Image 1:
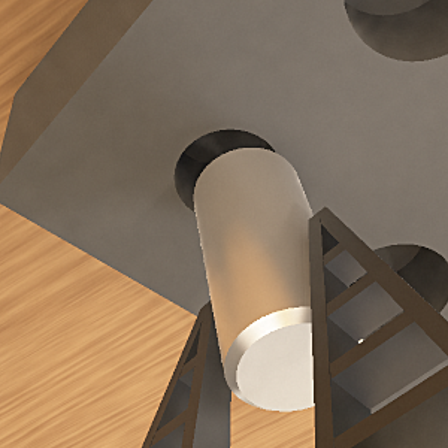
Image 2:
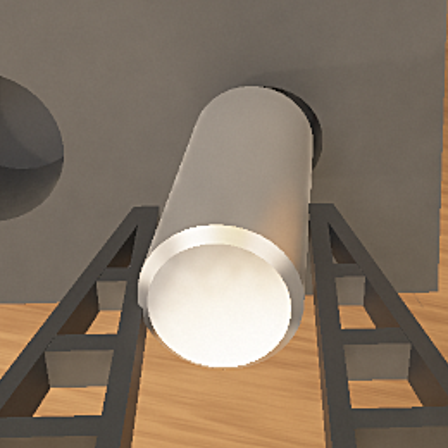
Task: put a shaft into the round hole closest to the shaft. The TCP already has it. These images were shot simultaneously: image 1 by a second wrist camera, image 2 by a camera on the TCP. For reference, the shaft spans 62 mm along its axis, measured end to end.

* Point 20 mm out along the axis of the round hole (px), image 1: x=236, y=225
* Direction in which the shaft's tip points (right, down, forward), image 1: [-0.17, -0.62, 0.77]
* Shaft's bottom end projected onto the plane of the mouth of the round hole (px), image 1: x=243, y=179
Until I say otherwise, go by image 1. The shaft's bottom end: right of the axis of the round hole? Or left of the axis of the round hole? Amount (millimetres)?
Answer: Right, 3.7 mm
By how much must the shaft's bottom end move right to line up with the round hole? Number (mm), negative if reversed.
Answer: -3.7
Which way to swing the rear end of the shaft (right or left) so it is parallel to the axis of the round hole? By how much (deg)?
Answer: Left, 2.5°
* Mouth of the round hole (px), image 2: x=264, y=141
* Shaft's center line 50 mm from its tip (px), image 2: x=227, y=264
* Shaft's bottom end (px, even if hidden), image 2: x=254, y=138
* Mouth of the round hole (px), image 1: x=228, y=177
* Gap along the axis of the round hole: 5.6 mm
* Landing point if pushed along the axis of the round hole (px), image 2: x=254, y=127
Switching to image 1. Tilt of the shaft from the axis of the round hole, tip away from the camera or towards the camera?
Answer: Away
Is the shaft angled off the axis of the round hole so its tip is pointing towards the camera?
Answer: No
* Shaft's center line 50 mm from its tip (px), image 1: x=284, y=326
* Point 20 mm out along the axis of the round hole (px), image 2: x=262, y=182
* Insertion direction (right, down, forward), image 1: [-0.13, -0.65, 0.75]
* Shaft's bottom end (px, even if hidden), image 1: x=246, y=191
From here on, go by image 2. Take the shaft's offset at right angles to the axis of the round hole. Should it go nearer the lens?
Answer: No
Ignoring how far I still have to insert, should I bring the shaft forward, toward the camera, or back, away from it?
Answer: I should bring it back.
